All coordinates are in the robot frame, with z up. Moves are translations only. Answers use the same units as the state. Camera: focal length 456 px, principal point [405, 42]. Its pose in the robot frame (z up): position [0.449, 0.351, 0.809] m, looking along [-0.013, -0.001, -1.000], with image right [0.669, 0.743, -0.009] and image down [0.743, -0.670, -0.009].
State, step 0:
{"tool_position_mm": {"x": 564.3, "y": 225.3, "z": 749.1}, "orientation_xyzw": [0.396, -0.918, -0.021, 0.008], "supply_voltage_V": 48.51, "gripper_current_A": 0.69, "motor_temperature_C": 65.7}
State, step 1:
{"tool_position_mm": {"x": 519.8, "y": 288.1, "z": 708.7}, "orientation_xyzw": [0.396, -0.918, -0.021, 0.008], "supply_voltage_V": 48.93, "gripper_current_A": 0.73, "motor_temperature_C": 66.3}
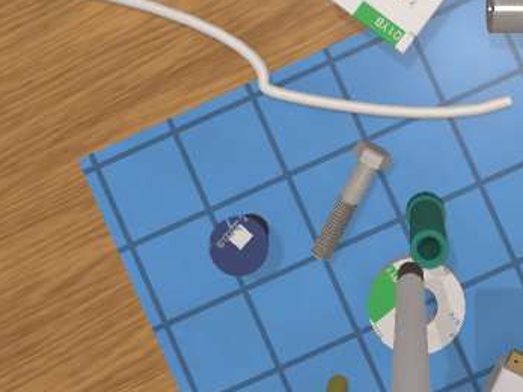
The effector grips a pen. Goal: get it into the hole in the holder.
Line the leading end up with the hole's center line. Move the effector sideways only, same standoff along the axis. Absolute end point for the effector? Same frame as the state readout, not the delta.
{"x": 527.7, "y": 292.7, "z": 708.7}
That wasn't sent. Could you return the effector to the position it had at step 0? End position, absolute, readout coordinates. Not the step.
{"x": 564.3, "y": 225.3, "z": 749.1}
